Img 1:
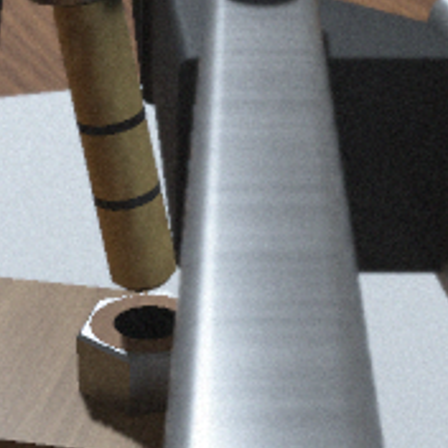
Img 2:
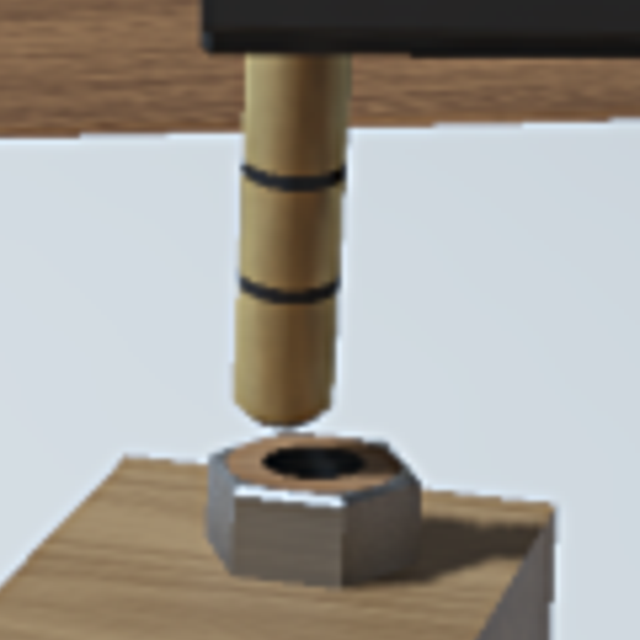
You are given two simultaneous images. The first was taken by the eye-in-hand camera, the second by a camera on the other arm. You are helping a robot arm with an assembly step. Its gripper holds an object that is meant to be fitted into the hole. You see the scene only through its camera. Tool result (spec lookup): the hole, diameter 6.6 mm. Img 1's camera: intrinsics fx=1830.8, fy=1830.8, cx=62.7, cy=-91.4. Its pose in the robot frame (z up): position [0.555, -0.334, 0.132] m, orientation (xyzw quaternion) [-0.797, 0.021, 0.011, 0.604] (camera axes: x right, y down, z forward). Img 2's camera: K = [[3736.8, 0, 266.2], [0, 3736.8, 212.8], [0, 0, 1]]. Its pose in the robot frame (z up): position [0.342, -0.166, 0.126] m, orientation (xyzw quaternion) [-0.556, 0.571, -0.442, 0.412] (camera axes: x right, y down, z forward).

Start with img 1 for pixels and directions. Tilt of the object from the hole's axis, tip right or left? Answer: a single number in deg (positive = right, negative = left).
9

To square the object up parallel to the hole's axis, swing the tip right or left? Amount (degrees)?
Left, 9 deg
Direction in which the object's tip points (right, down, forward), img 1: [0.20, 0.94, 0.28]
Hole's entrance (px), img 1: [148, 322]
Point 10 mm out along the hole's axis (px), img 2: [317, 310]
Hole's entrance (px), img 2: [313, 463]
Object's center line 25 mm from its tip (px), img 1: [93, 34]
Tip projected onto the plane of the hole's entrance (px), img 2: [281, 463]
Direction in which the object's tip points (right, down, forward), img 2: [-0.04, 0.91, 0.42]

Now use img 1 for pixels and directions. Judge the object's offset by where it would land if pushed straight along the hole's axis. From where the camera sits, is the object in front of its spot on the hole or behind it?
behind

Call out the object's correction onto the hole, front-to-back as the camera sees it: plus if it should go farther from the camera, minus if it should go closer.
-2 mm
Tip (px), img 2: [282, 412]
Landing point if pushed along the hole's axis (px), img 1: [146, 312]

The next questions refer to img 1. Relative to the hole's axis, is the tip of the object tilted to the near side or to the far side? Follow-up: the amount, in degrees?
Far side, 1 deg

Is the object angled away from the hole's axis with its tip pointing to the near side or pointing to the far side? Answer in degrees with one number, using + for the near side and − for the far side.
-1
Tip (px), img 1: [145, 280]
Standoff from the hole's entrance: 3 mm
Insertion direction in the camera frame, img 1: [0.04, 0.96, 0.27]
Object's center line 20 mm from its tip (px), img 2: [296, 116]
